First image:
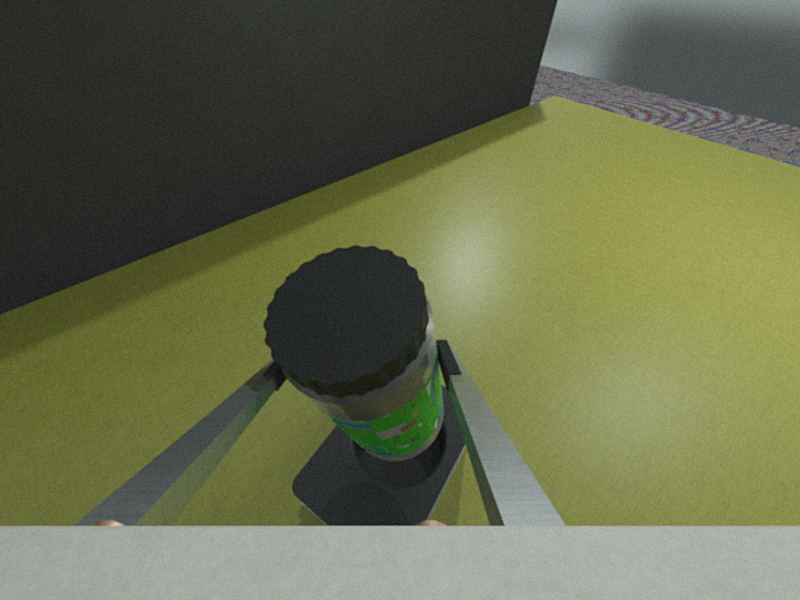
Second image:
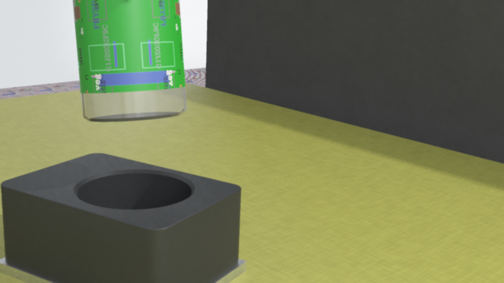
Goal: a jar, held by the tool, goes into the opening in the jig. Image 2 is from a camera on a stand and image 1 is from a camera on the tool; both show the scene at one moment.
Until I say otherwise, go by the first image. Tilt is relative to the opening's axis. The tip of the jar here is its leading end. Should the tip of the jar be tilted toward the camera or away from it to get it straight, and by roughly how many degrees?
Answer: Toward the camera, 5°
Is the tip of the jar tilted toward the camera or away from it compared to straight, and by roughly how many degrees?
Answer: Away from the camera, 5°
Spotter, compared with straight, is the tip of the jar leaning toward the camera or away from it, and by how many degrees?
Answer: Away from the camera, 5°
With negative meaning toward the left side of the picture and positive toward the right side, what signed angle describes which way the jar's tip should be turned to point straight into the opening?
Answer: -8°
